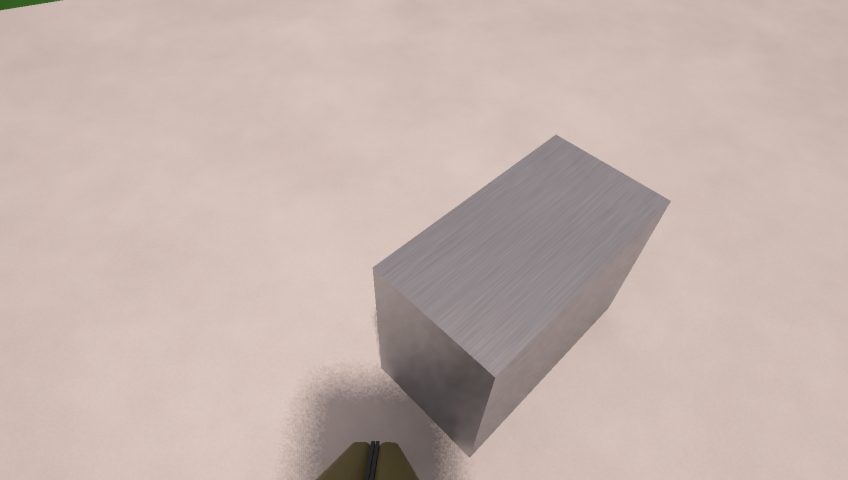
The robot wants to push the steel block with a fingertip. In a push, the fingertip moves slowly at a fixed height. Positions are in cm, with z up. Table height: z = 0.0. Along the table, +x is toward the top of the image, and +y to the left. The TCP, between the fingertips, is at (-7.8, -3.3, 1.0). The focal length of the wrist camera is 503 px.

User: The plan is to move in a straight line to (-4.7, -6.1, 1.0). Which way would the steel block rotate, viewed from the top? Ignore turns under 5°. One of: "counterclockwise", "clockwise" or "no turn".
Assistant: no turn
